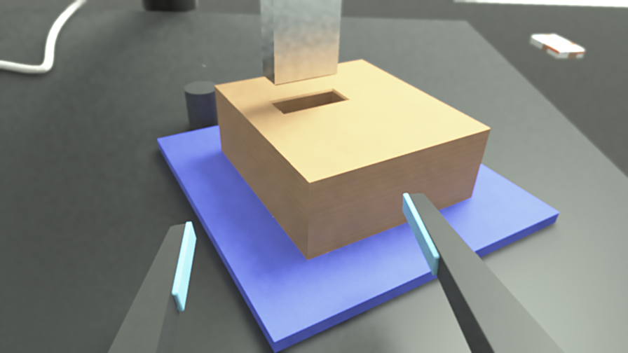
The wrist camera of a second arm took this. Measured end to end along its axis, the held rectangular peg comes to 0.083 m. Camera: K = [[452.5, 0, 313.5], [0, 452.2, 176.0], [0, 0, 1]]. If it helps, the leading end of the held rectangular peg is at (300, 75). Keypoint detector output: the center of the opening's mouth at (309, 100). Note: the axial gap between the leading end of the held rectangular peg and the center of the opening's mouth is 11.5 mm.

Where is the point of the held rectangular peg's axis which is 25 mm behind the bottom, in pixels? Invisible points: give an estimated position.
(301, 16)
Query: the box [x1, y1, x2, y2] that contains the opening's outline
[271, 89, 347, 113]
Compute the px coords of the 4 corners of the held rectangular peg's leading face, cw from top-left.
(265, 77), (323, 67), (335, 74), (275, 85)
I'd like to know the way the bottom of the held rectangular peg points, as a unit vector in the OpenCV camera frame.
[-0.03, 0.83, 0.55]
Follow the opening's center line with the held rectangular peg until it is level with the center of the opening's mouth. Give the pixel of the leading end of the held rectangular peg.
(300, 100)
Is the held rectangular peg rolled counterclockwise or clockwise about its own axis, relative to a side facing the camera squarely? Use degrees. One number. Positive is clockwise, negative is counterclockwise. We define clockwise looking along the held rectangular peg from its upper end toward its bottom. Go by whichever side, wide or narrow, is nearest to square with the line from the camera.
-29
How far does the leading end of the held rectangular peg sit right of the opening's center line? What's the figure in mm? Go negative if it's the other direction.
-4.2
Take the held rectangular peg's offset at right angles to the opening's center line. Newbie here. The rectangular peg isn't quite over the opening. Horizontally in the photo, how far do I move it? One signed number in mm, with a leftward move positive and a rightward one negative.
-4.2 mm
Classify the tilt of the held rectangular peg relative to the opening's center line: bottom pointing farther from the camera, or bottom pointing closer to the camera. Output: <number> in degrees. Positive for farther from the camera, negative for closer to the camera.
0
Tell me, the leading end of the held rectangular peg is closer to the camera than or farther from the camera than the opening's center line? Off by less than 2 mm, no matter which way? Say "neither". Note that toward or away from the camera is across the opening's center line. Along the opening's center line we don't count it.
neither
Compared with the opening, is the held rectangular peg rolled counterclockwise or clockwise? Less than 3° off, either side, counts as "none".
none
